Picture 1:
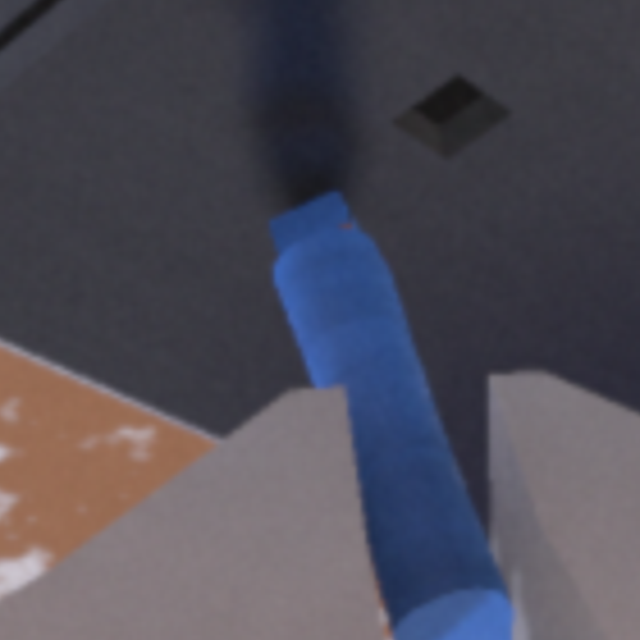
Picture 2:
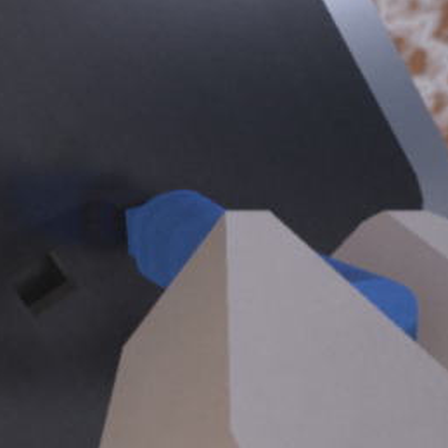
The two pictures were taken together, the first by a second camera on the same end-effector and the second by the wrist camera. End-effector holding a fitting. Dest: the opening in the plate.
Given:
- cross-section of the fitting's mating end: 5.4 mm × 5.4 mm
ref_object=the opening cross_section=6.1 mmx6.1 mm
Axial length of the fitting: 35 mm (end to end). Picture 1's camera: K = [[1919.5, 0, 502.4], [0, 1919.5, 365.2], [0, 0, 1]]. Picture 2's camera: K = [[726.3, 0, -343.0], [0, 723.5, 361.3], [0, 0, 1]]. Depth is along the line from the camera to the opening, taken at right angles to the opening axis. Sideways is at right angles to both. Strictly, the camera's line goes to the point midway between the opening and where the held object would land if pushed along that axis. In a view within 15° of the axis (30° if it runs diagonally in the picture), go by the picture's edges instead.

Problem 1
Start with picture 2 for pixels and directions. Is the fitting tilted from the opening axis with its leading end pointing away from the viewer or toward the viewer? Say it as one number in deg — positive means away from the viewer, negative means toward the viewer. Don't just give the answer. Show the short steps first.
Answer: If it were straight, the fitting would be seen about 31° from end-on
It's seen about 27° from end-on
Its tail end leans 31 - 27 = 4° toward the viewer, so its leading end points away from the viewer
So: 4
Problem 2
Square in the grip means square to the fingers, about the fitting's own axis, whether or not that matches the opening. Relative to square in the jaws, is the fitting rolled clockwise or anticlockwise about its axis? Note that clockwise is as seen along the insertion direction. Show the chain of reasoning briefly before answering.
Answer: Across its leading end, its midline runs from (126, 231) to (179, 219)
Square in the fingers, that would run from (127, 224) to (178, 226)
So it's rolled about 19° anticlockwise
So: anticlockwise
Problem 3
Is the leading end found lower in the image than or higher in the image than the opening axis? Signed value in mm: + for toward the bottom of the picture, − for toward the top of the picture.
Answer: -11.1
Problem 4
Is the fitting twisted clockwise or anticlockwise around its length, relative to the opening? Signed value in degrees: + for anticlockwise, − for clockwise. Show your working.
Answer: Across its leading end, its midline runs from (126, 231) to (179, 219)
Matched to the opening, that would run from (129, 239) to (176, 210)
So it's rolled about 23° clockwise
So: -23
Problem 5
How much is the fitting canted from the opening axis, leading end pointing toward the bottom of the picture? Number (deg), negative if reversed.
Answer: -6
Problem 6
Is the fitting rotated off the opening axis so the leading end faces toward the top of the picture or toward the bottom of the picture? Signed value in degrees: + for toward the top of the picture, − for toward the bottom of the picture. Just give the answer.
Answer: 6
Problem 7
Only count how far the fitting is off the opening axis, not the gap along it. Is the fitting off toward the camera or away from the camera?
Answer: away from the camera
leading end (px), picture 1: (315, 227)
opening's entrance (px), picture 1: (452, 117)
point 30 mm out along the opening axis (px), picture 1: (542, 482)
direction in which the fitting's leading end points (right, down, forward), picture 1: [-0.30, -0.75, 0.59]
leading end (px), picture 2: (152, 225)
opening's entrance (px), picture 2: (43, 284)
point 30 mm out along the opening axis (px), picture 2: (192, 379)
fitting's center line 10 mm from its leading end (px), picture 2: (193, 249)
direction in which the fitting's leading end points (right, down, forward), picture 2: [0.18, -0.42, 0.89]
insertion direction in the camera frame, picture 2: [0.07, -0.37, 0.93]
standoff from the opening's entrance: 1.8 mm
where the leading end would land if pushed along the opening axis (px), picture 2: (144, 222)
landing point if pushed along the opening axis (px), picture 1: (312, 208)
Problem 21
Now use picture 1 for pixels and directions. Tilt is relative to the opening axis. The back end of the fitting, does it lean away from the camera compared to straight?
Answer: No
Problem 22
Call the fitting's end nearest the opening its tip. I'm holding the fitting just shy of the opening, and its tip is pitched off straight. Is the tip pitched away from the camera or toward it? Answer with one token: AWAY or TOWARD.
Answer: AWAY
